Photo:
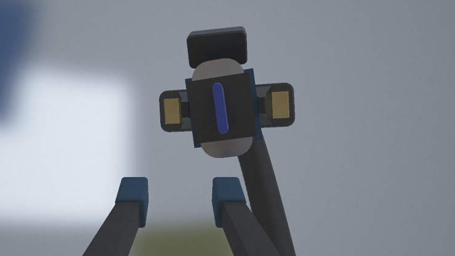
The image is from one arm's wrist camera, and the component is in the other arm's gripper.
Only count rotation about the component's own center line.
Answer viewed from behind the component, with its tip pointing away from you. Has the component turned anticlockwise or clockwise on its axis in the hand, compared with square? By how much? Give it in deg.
5 degrees clockwise
